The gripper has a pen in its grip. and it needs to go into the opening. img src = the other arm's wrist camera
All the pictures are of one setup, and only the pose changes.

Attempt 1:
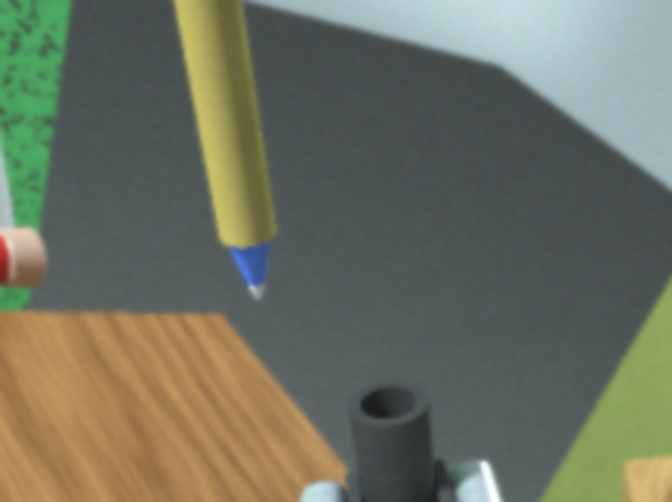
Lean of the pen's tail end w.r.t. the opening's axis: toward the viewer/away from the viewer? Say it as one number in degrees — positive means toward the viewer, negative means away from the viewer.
1
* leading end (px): (258, 297)
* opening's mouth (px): (388, 402)
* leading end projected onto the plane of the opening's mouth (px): (275, 378)

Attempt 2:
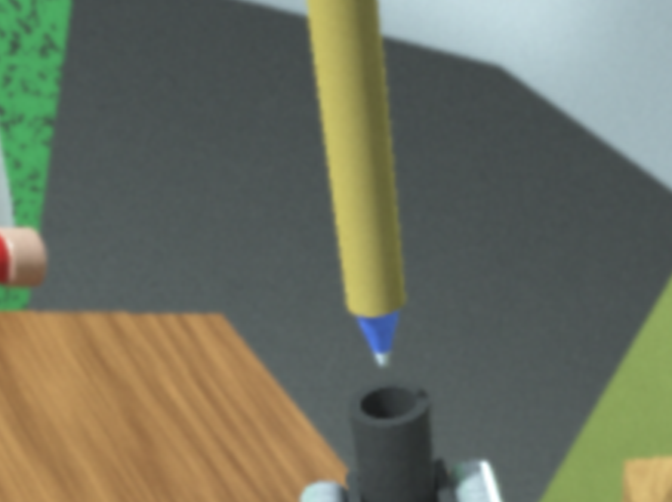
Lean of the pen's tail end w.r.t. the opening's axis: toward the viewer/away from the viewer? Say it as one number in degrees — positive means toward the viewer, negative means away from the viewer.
0
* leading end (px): (383, 364)
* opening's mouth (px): (388, 402)
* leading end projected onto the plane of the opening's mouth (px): (388, 408)

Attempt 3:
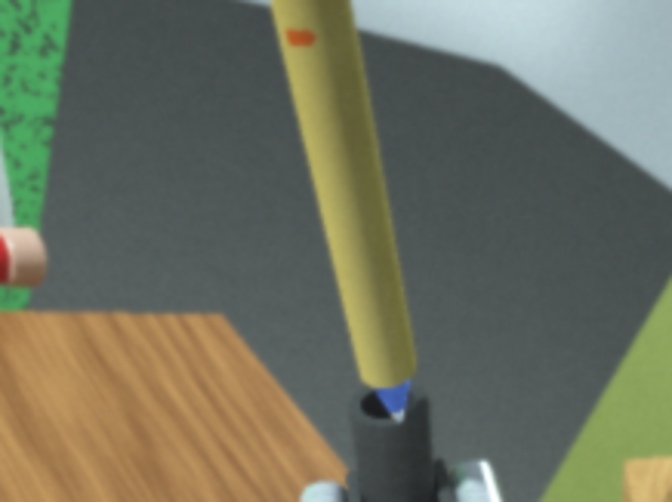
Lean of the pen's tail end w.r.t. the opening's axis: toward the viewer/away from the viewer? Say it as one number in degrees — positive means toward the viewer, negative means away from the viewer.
9
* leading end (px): (399, 419)
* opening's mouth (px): (388, 402)
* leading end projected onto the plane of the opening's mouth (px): (399, 420)

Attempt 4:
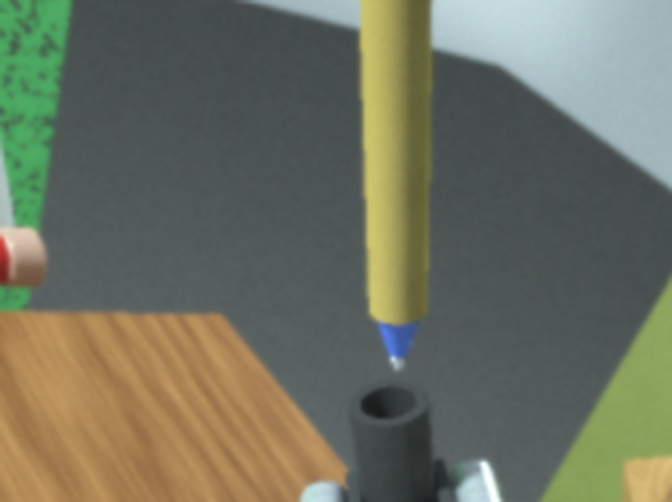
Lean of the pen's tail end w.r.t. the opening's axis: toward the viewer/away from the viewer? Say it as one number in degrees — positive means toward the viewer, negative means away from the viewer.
3
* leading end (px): (398, 368)
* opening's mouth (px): (388, 402)
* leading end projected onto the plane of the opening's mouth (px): (402, 406)

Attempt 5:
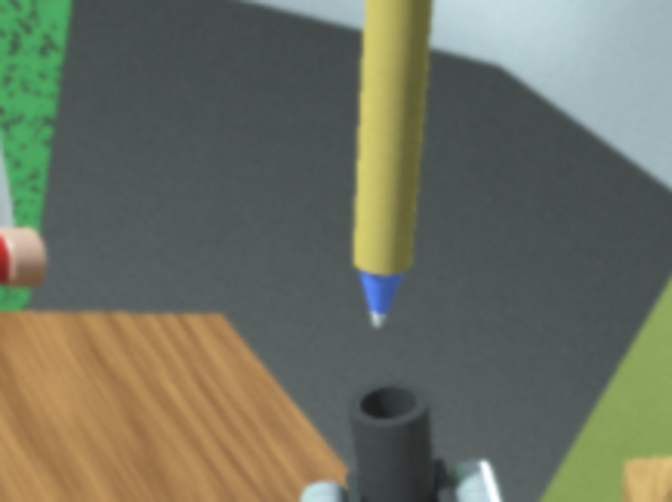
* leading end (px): (378, 325)
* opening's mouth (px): (388, 402)
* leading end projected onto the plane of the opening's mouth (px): (385, 388)
